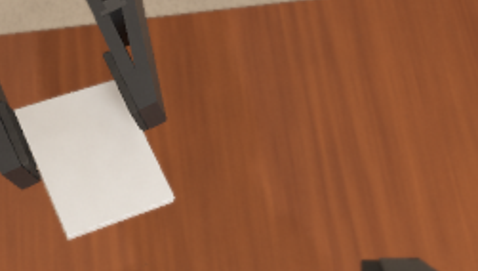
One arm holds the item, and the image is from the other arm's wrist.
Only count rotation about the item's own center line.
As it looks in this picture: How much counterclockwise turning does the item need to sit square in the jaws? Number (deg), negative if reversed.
19
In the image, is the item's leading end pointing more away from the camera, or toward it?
Toward
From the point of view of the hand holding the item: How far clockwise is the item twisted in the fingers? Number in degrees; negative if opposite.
-19
